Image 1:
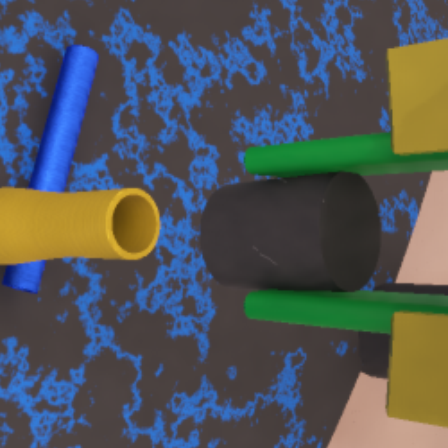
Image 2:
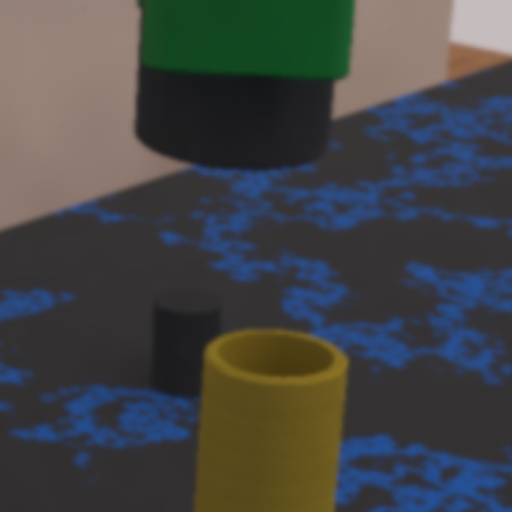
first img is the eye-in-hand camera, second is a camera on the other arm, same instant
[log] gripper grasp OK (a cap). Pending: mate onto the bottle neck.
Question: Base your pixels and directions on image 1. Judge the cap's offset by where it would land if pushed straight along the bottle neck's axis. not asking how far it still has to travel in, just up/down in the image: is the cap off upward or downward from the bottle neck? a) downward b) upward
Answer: a

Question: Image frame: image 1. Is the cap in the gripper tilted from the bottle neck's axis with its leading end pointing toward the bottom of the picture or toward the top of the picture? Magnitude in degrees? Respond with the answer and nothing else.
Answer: 2° down

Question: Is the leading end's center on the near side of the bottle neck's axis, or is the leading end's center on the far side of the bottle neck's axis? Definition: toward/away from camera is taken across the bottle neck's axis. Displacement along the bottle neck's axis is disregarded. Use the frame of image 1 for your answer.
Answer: Far side

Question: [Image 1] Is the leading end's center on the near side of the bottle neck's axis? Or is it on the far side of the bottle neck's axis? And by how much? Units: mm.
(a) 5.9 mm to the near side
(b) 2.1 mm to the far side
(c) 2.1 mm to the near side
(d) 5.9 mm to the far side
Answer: d
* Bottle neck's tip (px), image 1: [134, 223]
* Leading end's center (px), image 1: [234, 236]
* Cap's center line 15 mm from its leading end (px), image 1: [298, 233]
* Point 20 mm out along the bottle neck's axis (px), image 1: [204, 222]
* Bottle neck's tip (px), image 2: [276, 354]
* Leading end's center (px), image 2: [231, 139]
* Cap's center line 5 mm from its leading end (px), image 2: [235, 92]
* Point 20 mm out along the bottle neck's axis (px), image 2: [290, 170]
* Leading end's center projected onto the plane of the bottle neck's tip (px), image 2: [218, 343]
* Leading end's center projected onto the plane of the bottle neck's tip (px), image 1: [155, 236]

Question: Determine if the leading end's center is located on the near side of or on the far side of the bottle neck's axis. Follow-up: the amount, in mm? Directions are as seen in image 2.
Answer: 1.9 mm to the far side
